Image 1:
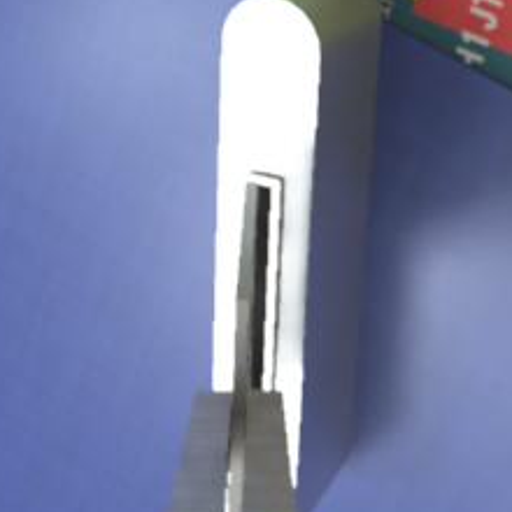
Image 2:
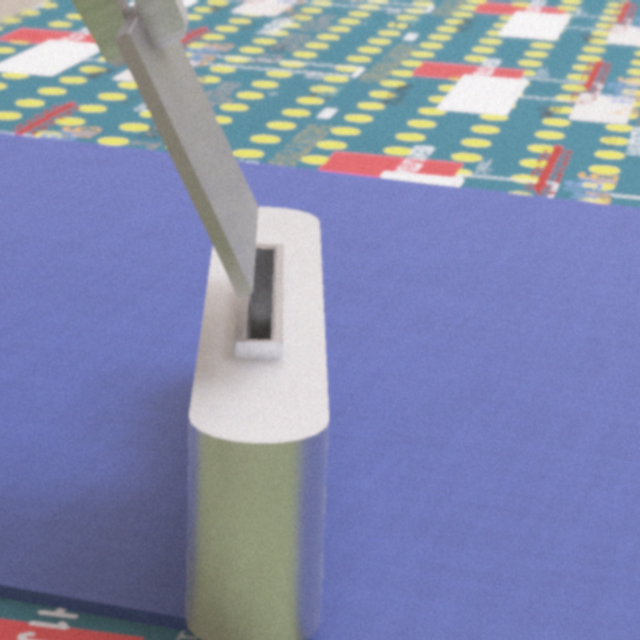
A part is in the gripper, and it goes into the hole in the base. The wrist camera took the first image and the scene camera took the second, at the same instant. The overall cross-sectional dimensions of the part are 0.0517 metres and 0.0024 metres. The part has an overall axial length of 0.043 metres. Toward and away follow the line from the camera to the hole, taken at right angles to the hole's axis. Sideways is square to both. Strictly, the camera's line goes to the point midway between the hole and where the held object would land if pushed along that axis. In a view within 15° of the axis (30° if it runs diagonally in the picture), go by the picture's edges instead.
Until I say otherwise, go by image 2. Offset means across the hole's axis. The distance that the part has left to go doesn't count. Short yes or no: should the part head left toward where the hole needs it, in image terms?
No
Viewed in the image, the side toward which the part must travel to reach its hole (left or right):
Right
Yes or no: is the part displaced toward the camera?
Yes
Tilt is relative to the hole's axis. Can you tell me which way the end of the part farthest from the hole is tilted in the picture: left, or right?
Left
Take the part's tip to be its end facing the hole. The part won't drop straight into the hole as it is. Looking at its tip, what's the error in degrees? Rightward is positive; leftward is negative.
+26°
